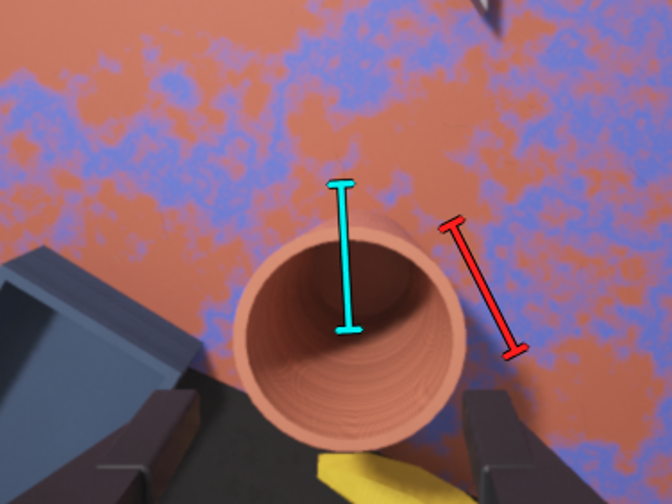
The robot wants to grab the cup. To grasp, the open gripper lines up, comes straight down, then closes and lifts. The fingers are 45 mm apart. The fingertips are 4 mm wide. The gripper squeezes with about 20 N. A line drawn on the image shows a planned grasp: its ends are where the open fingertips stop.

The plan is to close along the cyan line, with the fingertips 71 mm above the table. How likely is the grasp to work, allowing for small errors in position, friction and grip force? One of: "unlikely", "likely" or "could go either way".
likely
